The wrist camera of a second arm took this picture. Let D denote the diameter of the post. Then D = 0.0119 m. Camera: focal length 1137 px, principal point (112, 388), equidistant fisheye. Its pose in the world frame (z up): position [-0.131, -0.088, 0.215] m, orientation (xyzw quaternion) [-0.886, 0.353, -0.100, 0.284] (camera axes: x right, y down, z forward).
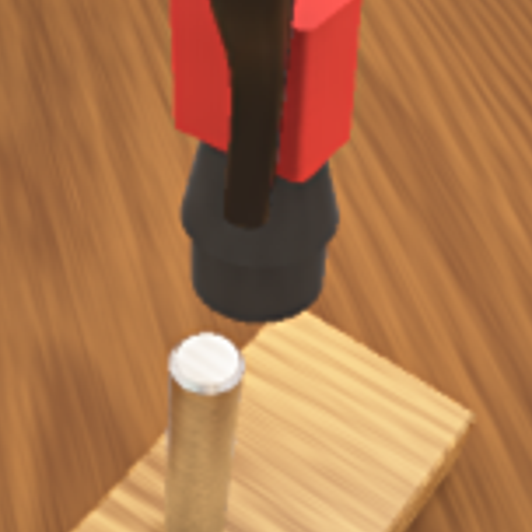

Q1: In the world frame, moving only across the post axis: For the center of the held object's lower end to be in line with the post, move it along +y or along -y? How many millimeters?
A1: +y, 7 mm
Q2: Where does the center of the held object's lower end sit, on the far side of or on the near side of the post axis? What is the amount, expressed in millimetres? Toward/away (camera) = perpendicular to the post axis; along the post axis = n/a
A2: near side, 3 mm
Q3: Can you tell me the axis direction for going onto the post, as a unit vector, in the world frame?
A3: [0.00, 0.00, -1.00]
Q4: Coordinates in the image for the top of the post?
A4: (207, 358)
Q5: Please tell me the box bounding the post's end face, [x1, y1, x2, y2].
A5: [176, 334, 238, 383]
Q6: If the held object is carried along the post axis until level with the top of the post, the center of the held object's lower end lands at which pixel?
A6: (245, 377)
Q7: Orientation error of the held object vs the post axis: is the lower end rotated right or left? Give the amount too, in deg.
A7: right, 3.2°
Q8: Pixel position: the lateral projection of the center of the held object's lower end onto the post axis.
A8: (215, 256)
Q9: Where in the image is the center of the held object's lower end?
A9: (257, 276)
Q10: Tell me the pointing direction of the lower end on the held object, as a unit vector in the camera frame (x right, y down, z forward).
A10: [0.07, 0.64, 0.77]
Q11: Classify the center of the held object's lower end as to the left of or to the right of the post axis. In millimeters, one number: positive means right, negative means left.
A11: 6
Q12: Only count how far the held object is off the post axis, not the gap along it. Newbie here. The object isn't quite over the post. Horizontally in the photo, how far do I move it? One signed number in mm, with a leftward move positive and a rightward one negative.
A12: +6 mm
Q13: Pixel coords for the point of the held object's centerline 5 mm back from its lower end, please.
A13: (258, 250)
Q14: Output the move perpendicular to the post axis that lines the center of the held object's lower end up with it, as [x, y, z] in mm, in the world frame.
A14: [-1.5, 6.6, 0.0]
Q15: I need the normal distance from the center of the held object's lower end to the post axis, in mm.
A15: 7 mm
